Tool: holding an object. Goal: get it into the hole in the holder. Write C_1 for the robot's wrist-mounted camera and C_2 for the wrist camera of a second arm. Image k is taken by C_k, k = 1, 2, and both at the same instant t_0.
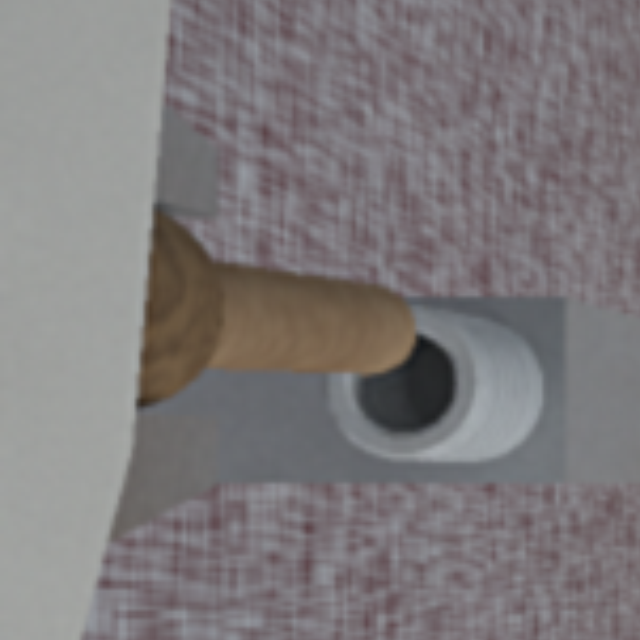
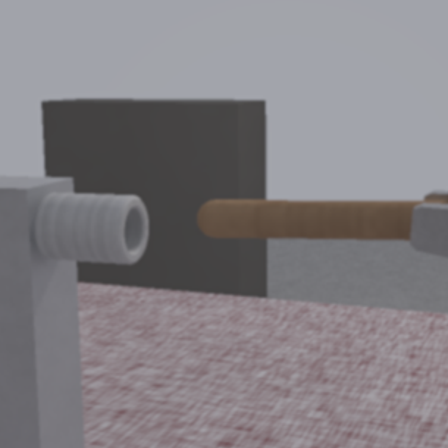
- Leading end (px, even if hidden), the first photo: (382, 330)
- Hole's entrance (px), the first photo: (402, 381)
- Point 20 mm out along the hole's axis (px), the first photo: (265, 365)
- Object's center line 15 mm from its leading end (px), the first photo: (280, 321)
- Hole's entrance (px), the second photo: (135, 230)
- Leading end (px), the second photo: (198, 218)
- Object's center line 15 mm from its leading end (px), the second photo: (310, 219)
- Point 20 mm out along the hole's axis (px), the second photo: (275, 236)
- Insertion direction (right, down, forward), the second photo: [-0.96, -0.04, 0.26]
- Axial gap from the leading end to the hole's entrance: 10.3 mm
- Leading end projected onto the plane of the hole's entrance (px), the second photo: (126, 215)
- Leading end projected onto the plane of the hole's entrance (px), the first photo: (443, 341)
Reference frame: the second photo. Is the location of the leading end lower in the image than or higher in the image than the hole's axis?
Higher
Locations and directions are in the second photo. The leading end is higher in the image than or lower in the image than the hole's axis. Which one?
Higher
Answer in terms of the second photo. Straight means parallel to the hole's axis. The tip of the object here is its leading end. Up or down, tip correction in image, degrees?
Up 2°
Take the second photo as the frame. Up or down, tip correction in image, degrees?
Up 2°
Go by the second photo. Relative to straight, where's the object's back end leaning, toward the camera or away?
It's leaning away from the camera.
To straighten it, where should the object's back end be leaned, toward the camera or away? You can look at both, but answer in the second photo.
It should be leaned toward the camera.
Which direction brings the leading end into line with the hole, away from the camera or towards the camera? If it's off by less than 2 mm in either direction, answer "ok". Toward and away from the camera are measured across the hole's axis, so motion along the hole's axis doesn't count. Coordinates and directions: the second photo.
Away
